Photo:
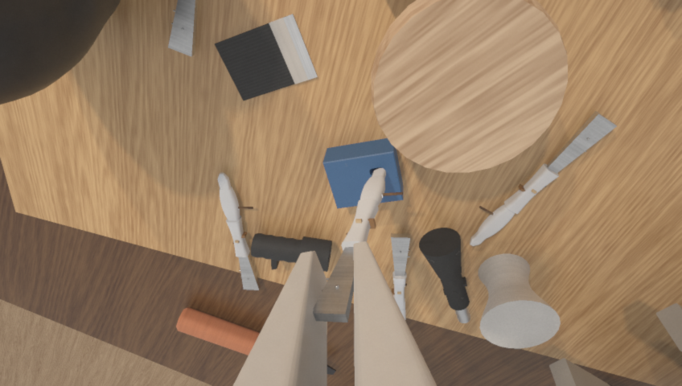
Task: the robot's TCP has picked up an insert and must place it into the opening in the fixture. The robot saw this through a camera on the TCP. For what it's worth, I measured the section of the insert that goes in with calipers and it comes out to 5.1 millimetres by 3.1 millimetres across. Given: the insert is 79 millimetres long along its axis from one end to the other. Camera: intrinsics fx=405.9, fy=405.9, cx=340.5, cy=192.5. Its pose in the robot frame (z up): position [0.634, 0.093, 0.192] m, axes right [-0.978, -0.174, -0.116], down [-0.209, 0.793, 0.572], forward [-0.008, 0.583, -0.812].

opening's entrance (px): x=376, y=171
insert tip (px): x=381, y=169
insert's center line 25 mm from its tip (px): x=369, y=202
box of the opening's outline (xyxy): [369, 167, 383, 176]
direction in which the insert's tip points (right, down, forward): [0.25, -0.53, 0.81]
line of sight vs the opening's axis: 32 degrees
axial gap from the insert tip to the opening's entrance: 0.5 mm
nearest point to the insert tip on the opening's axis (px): x=376, y=172
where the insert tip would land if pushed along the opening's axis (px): x=381, y=168
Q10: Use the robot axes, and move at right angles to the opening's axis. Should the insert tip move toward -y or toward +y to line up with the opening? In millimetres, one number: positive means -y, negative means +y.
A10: -2.0
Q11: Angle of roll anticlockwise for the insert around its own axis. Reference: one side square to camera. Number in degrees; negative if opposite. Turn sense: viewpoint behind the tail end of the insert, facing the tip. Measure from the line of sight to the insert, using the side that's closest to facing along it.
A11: 27
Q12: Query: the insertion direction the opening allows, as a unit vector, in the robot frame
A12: [0.00, 0.00, -1.00]
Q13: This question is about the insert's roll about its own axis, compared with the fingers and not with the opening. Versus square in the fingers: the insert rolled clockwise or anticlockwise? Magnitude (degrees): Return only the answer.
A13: 1 degree clockwise
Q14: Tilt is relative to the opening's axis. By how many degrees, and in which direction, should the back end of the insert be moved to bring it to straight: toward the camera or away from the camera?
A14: 2°, away from the camera
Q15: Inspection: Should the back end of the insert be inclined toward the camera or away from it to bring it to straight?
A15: The back end should be inclined 2° away from the camera.
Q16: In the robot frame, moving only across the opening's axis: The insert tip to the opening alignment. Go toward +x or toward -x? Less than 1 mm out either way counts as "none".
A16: +x
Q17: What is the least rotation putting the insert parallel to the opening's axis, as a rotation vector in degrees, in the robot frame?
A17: [0, -8, 0]
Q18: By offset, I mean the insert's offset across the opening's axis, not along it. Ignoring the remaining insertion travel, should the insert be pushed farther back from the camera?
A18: Yes.
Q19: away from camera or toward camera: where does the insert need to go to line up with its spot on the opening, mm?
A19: away from camera, 1.7 mm
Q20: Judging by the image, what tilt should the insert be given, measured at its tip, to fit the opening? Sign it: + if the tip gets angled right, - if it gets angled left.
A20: -8°
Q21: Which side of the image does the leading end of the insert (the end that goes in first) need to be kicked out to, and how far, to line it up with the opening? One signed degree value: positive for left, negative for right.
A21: 8°
